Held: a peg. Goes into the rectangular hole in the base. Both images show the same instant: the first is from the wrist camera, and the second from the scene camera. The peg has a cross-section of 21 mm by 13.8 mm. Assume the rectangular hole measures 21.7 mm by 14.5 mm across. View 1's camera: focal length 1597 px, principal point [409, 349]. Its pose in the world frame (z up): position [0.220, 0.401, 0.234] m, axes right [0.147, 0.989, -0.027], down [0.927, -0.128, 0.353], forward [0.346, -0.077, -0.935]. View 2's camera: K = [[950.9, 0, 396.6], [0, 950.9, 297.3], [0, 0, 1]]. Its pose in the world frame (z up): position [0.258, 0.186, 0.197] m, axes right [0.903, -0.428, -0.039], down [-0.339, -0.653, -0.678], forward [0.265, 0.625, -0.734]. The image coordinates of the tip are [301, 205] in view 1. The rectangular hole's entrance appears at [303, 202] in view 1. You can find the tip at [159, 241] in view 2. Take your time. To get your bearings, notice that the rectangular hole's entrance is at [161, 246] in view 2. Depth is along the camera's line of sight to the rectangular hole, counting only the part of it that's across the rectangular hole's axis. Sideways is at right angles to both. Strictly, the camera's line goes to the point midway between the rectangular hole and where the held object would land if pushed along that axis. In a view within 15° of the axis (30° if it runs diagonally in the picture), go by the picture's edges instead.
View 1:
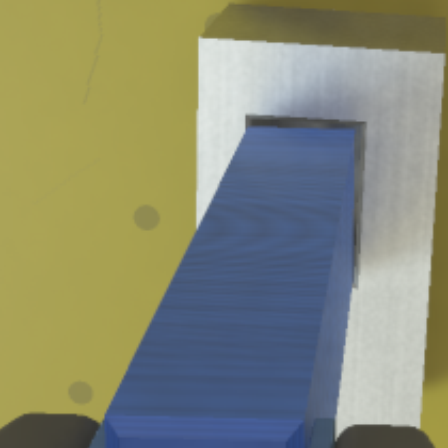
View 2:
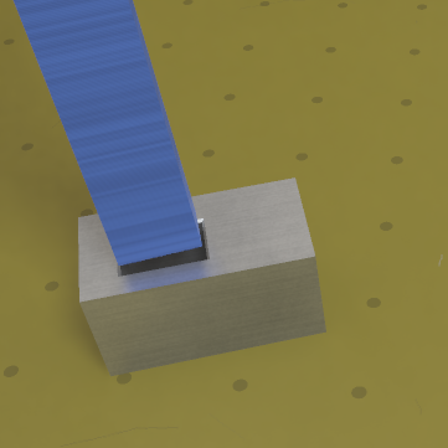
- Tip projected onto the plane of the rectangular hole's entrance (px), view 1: [302, 201]
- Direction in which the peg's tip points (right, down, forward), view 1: [0.00, -0.33, 0.94]
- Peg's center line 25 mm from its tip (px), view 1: [287, 256]
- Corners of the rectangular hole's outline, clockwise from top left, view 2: [118, 235], [201, 220], [206, 257], [120, 274]
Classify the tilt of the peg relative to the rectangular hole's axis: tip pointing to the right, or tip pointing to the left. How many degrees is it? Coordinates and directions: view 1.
1 degree left
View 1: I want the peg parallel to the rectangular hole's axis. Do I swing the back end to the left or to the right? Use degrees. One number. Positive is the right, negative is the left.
-1
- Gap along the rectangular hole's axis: 1.9 mm
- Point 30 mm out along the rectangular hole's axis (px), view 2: [133, 154]
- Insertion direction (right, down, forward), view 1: [0.03, -0.35, 0.94]
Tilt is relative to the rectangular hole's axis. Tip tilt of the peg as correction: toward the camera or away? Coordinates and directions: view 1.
As correction, the tip should be tilted 2° toward the camera.
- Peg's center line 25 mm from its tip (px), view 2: [132, 163]
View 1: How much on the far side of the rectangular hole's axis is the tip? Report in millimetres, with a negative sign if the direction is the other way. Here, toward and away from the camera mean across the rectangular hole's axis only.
-0.2
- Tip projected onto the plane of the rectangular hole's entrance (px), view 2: [160, 246]
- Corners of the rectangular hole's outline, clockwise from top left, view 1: [250, 119], [361, 126], [353, 283], [246, 276]
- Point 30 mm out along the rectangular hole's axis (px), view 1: [279, 272]
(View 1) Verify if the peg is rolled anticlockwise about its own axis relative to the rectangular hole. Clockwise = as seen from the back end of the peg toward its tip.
Yes
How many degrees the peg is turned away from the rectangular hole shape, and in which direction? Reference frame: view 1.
2° counterclockwise
